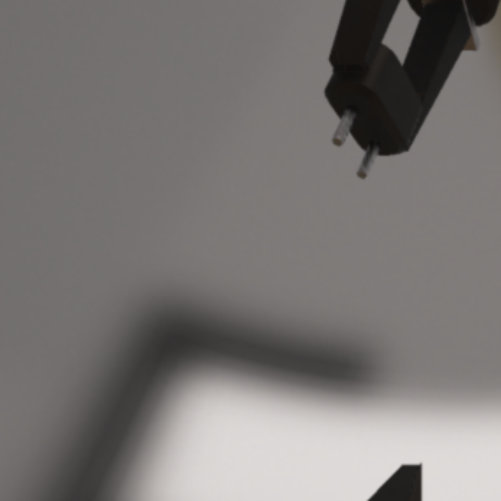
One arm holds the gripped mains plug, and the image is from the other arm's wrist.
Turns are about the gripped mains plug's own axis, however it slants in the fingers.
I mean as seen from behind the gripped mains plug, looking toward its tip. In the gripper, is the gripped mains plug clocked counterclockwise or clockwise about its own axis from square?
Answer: clockwise
